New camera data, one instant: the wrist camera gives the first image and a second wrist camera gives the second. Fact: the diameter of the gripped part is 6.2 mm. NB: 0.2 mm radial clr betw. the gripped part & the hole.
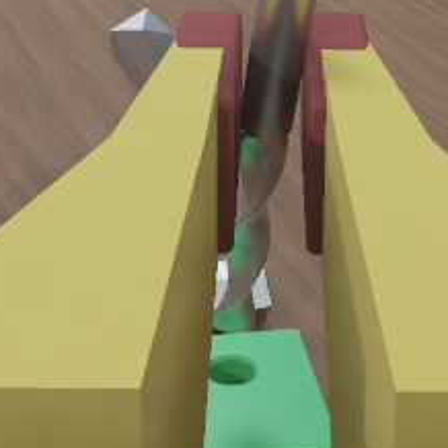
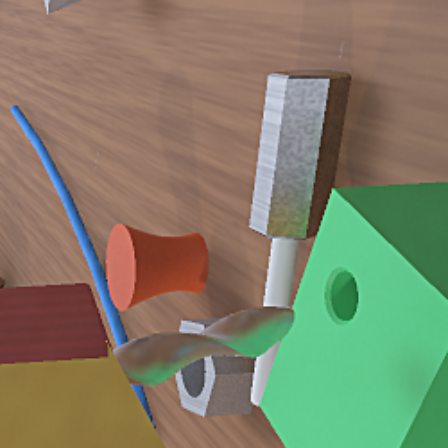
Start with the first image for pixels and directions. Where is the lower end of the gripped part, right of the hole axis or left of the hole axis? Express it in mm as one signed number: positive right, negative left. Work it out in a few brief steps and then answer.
Leading end at [230, 324], hole at [231, 369]
Gap along the axis ≈ 9.8 mm
Pushed straight in, it lands at [230, 388]
Its miss has a component of 0.9 px left
Scale that way ≈ 7.38 px/mm
Offset = 0.9 / 7.38 = 0.1 mm
So: -0.1
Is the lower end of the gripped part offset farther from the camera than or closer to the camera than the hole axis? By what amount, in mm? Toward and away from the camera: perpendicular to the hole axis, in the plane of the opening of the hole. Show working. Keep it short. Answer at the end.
The first image: leading end at [230, 324], hole at [231, 369]
The second image: leading end at [280, 325], hole at [340, 296]
Let g be the gap along the axis, d the offset away from the first image's camera, and s the offset to the right in the first image
s ≈ -0.1 mm
In the first image it looks 5.8 mm out along the axis: 0.84 g + 0.55 d = 5.8
In the second image it looks 3.2 mm across the axis (down is positive): -0.7 d - 0.71 s = 3.2
Solving: g = 9.8 mm, d = -4.5 mm
So: 4.5 mm closer
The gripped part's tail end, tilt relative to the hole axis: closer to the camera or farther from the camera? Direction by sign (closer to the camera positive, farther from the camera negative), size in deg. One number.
19
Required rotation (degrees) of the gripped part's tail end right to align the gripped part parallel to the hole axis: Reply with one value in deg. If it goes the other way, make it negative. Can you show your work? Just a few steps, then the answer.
Leading end at [230, 324]
30 mm back along its center line: [259, 156]
If it were straight, that would be at [230, 111]
The difference has a component of 28.2 px right
At about 8.36 px/mm, that's 28.2 / 8.36 = 3.4 mm
Its tail end leans asin(3.4 / 30) = 7° that way, so its leading end points left
So: -7
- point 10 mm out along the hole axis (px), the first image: [231, 305]
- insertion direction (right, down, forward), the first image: [-0.01, 0.94, 0.34]
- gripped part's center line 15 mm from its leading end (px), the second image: [187, 350]
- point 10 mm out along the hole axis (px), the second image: [266, 300]
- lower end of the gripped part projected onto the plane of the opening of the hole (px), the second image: [356, 320]
